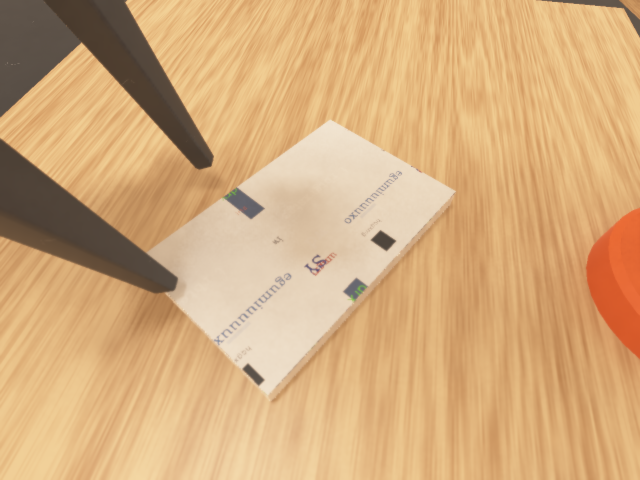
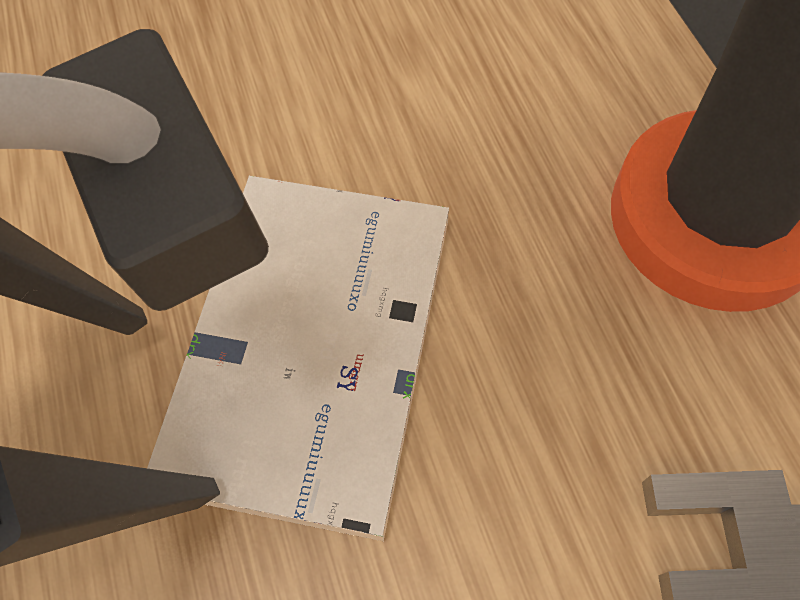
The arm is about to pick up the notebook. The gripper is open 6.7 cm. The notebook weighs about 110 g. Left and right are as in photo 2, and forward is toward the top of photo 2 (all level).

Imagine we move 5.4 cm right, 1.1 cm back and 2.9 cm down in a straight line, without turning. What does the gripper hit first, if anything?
The notebook
